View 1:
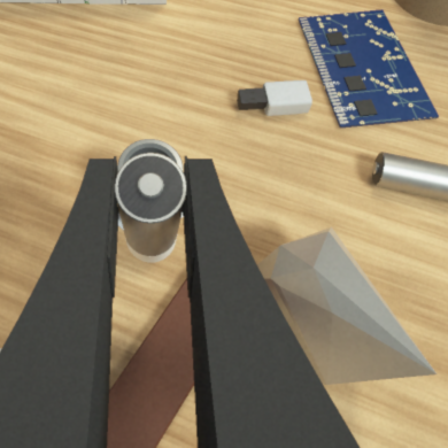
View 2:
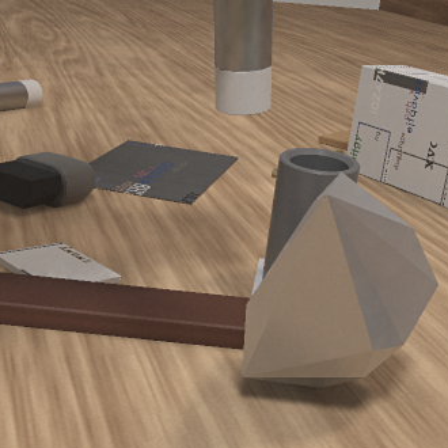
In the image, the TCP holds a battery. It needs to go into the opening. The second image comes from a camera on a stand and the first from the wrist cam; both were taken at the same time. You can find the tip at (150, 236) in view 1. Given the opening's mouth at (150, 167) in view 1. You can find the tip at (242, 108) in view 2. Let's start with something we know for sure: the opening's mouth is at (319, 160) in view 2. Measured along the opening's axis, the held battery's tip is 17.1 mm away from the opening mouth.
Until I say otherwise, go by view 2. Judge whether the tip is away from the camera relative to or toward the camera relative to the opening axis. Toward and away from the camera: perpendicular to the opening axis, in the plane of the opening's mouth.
toward
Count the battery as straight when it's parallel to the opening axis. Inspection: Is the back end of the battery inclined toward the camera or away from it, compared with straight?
The back end is inclined 2° toward the camera.
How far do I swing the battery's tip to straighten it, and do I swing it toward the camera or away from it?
2°, toward the camera
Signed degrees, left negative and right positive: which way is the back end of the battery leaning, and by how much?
-6°
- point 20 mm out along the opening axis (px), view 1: (153, 140)
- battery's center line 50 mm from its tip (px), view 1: (150, 186)
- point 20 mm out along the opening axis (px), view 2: (331, 88)
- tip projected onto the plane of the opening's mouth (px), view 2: (235, 171)
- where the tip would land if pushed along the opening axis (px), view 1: (148, 253)
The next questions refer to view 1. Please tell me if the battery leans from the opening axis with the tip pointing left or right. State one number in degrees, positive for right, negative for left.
2
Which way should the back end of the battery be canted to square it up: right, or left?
It should be canted right.
